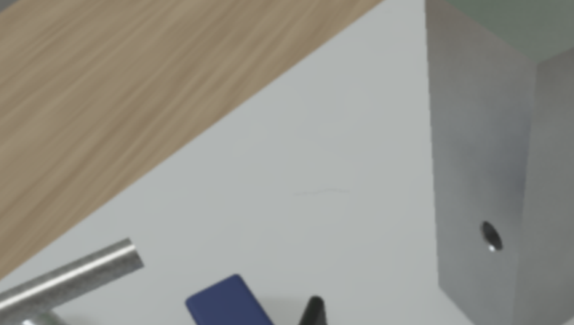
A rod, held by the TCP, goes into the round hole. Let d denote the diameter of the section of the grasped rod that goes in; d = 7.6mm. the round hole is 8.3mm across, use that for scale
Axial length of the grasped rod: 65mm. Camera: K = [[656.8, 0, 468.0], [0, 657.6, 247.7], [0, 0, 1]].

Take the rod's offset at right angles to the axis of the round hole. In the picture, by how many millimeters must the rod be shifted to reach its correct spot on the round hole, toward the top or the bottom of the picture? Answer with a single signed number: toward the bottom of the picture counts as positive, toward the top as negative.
+35.9 mm

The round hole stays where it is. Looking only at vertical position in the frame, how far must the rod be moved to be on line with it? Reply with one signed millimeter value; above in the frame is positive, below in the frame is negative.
-35.9 mm

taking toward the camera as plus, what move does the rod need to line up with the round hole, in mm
+19.5 mm
